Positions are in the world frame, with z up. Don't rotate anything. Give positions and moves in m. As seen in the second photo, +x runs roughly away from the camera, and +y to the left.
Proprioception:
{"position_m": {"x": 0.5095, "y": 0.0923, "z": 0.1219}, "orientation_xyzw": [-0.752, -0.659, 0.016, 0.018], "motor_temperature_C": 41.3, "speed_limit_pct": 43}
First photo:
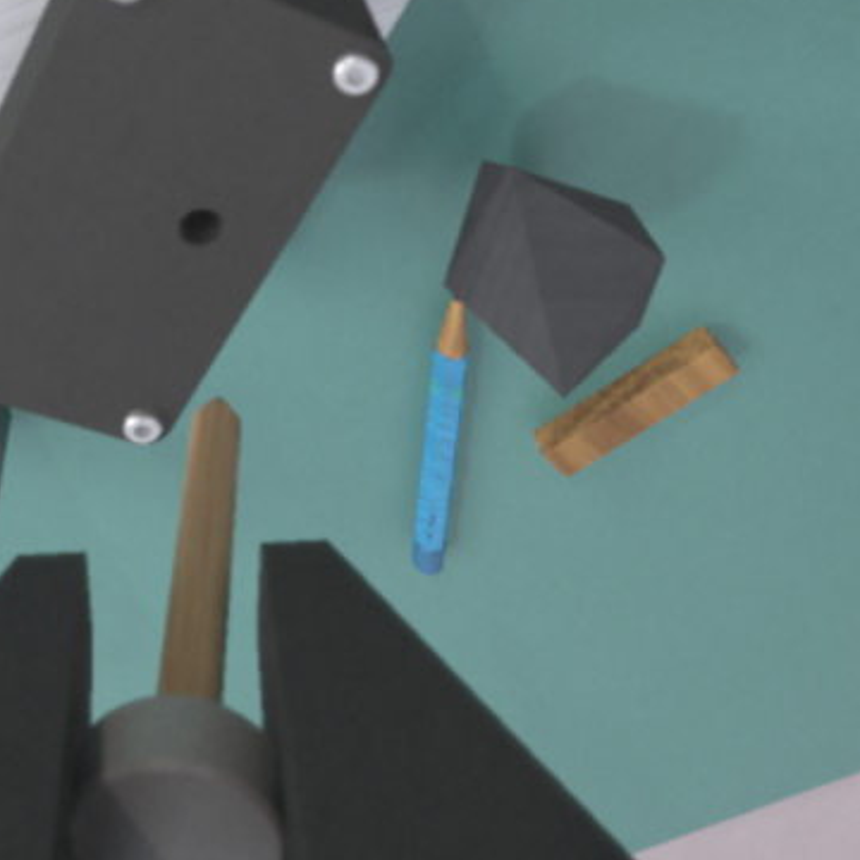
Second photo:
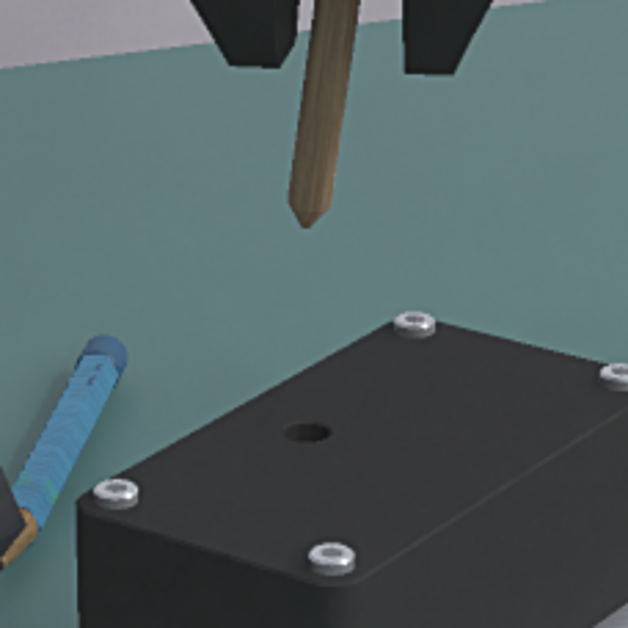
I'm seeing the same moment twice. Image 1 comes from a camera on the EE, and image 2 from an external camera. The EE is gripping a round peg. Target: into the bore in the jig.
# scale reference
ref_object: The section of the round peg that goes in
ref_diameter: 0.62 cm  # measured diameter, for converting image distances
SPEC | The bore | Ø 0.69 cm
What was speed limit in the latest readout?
43%
